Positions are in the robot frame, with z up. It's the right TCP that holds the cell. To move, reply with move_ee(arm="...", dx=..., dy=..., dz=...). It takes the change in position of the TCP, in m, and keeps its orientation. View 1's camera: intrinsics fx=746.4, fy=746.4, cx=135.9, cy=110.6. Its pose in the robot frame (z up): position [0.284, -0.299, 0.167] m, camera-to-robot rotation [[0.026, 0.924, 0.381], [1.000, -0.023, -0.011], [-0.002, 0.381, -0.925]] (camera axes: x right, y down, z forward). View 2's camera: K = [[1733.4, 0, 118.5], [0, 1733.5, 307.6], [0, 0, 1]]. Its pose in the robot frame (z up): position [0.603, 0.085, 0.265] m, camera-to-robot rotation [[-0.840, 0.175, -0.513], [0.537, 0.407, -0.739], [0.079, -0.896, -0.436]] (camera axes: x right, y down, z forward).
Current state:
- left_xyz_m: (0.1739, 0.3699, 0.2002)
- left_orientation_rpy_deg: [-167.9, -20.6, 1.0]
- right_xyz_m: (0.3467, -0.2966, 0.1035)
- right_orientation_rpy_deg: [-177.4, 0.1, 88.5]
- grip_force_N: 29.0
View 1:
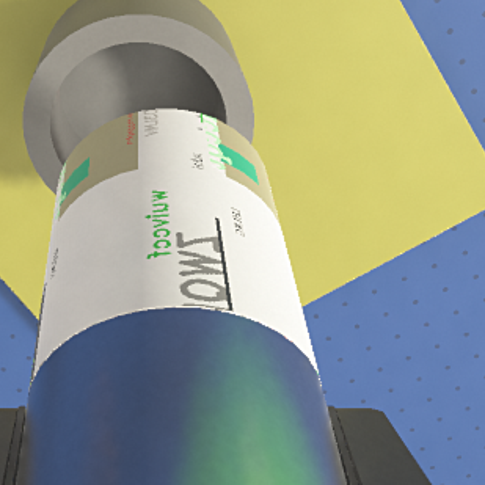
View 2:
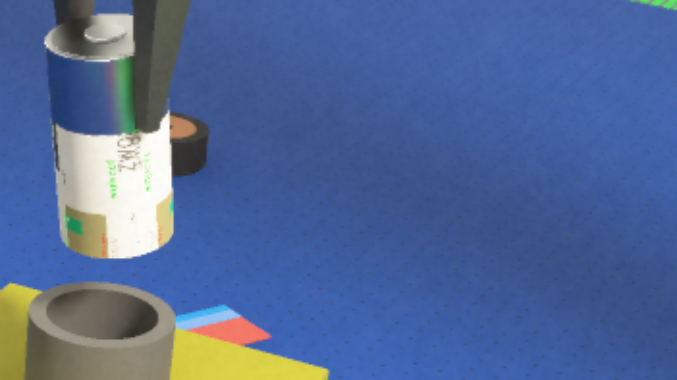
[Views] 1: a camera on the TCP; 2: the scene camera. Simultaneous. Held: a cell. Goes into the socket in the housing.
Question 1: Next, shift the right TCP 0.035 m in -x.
move_ee(arm="right", dx=-0.0350, dy=0.0000, dz=0.0000)
